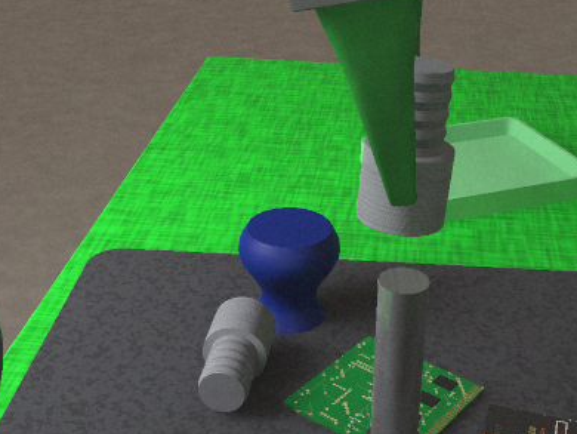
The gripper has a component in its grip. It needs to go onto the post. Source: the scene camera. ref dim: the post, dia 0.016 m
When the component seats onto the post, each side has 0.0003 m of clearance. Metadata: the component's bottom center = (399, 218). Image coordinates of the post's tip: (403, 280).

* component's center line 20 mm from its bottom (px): (408, 158)
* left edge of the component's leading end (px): (356, 212)
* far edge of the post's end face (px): (404, 267)
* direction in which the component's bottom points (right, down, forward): [-0.09, 0.92, 0.37]
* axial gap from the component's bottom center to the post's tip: 18.3 mm
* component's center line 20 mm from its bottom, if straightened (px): (403, 159)
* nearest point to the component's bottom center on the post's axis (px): (407, 229)
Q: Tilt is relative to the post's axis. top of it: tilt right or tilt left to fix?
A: left
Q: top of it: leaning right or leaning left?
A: right
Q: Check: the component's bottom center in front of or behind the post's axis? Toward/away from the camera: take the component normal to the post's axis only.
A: behind
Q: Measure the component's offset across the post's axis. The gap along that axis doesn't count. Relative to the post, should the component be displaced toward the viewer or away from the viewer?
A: Toward the viewer
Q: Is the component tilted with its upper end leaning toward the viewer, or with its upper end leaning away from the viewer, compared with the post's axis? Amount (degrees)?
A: 4° away
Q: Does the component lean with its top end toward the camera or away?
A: away
